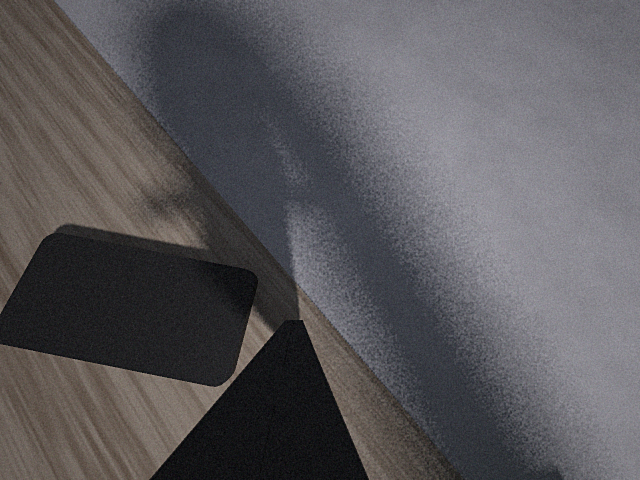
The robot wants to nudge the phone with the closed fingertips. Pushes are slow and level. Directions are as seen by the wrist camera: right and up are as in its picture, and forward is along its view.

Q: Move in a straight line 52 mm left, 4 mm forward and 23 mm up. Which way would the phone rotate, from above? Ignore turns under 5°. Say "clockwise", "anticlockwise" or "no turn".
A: anticlockwise

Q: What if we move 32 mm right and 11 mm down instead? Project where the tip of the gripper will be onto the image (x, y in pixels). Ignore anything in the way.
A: [347, 350]
